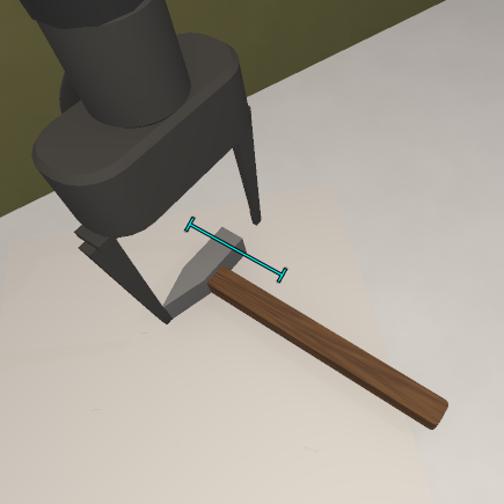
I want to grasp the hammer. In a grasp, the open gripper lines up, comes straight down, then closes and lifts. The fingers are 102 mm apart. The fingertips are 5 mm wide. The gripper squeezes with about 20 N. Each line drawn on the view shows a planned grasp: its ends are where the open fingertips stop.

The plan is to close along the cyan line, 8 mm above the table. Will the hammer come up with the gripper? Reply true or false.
true
